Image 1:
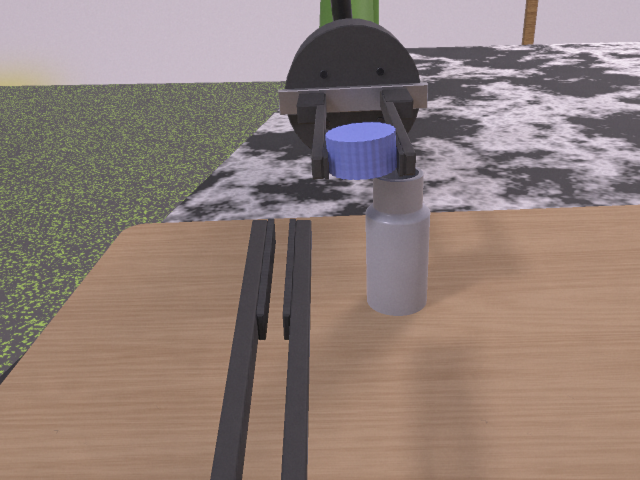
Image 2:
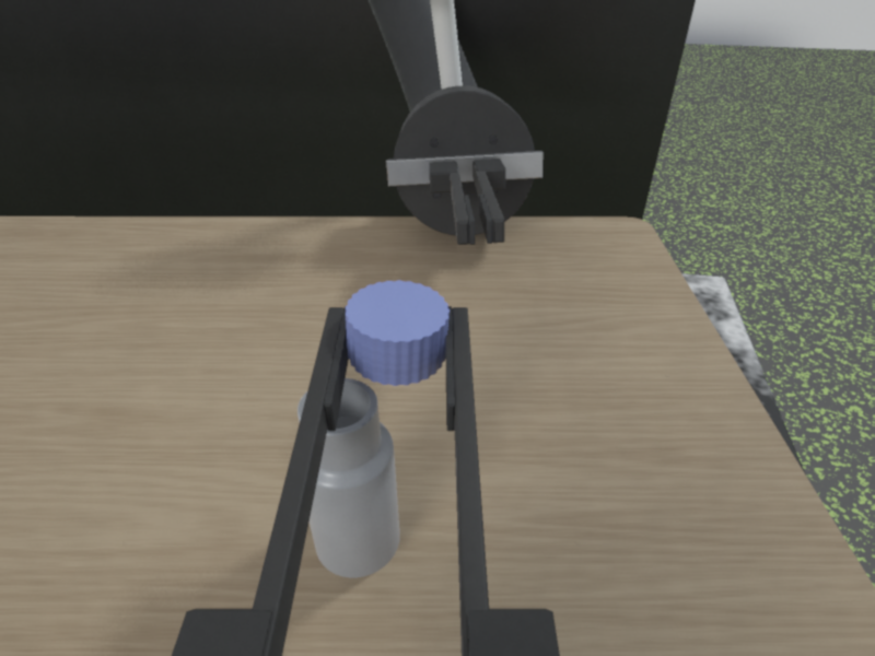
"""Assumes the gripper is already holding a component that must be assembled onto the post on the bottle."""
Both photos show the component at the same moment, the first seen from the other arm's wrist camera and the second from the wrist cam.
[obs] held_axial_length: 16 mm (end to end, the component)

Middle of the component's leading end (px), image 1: [362, 167]
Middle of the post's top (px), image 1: [398, 172]
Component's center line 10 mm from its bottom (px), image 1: [361, 145]
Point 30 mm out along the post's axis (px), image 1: [398, 106]
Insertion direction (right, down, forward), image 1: [0.05, 0.90, 0.44]
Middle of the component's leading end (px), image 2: [397, 351]
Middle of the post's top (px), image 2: [337, 404]
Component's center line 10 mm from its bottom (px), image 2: [397, 325]
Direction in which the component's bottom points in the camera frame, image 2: [-0.05, 0.79, 0.62]
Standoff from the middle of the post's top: 8 mm
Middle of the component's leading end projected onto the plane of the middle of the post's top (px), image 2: [398, 371]
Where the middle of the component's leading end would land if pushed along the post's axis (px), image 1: [363, 184]
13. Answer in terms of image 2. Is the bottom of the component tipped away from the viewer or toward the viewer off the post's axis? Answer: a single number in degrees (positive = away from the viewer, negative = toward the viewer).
1
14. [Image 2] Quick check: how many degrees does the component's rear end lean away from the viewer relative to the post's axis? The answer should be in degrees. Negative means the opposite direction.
-1
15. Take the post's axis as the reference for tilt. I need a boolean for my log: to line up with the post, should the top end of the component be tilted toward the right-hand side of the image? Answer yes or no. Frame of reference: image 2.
no
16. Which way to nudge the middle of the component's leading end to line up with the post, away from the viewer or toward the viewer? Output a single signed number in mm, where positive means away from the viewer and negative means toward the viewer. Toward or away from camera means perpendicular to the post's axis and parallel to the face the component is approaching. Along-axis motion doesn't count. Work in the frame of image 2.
-11
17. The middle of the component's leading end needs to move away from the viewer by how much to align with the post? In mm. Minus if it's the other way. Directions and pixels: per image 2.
-11
